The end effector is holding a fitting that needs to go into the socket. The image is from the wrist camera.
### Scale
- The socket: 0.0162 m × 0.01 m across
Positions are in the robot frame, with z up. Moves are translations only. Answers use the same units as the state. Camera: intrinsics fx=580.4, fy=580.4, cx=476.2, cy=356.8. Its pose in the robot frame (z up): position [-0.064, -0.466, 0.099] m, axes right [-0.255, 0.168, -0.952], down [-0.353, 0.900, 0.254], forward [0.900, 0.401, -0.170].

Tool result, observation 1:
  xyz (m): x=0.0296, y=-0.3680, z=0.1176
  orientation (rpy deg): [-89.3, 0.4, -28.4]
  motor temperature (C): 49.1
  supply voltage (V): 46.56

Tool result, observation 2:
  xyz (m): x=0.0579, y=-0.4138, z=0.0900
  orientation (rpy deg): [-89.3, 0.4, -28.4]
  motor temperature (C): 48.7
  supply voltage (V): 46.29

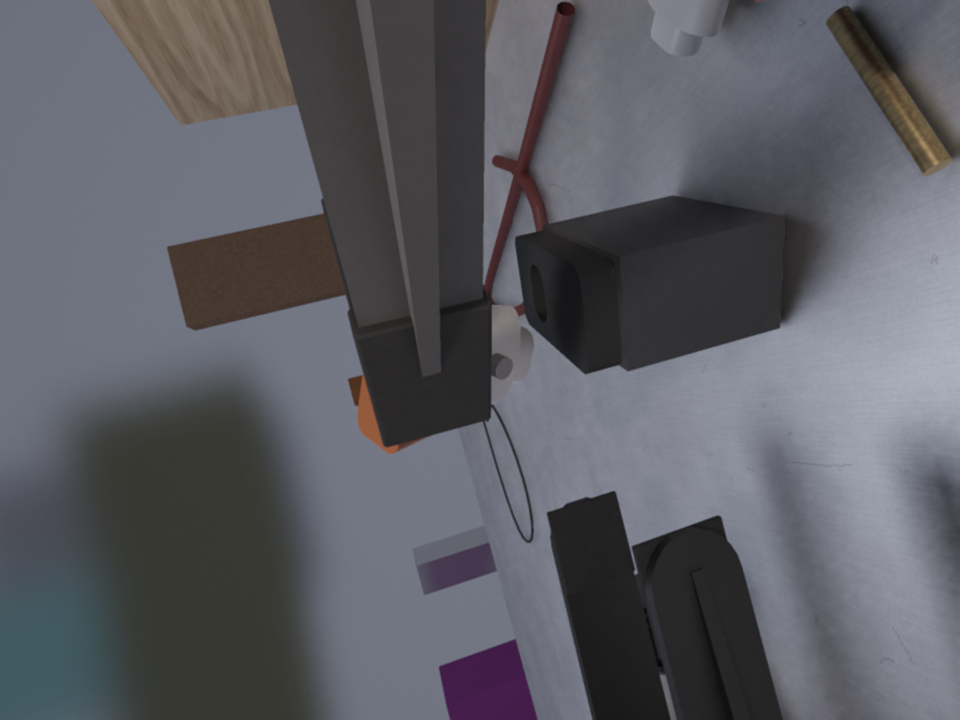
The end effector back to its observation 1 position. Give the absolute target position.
x=0.0296, y=-0.3680, z=0.1176
